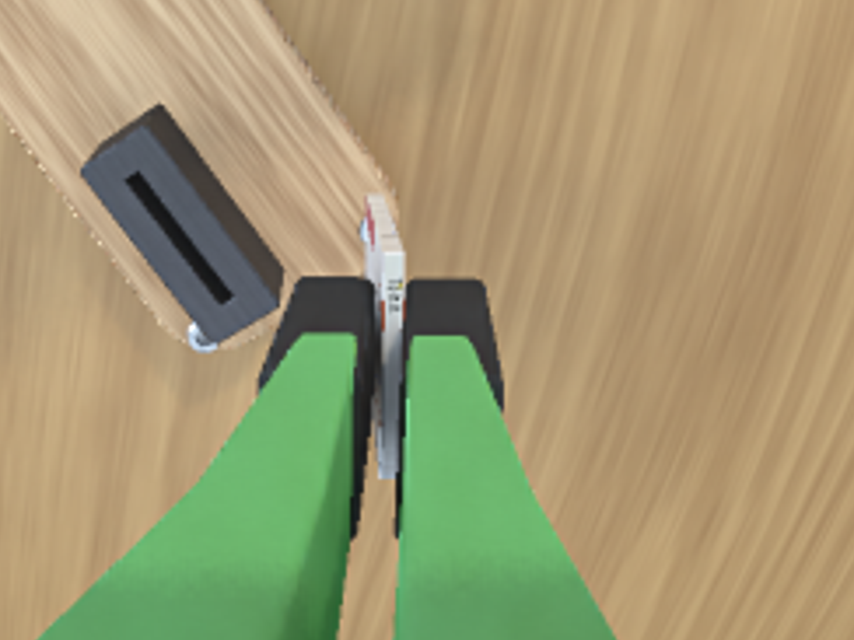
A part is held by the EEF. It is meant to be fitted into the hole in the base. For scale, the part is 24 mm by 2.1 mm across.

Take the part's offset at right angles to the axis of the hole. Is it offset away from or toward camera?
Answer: Toward
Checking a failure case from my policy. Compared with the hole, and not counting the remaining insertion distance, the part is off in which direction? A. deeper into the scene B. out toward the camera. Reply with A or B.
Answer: B
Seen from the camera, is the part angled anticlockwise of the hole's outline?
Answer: No
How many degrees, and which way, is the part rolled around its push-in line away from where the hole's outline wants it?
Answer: 34° clockwise.
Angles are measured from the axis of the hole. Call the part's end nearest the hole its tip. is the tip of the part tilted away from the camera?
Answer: yes
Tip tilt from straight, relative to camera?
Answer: 9° away from the camera.
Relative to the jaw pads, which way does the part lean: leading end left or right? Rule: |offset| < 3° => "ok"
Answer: left
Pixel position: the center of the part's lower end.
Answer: (374, 286)
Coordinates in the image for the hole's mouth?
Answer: (180, 240)
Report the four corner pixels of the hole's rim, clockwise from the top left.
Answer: (124, 180), (138, 171), (234, 298), (220, 306)
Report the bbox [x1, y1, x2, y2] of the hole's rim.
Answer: [124, 171, 234, 306]
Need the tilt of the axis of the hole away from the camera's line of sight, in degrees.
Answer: 23
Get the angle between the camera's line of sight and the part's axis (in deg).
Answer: 15
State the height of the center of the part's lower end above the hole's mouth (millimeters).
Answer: 23
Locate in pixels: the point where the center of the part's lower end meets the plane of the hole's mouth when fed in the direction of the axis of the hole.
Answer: (369, 224)
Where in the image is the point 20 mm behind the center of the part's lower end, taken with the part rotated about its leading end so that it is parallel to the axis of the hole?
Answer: (379, 360)
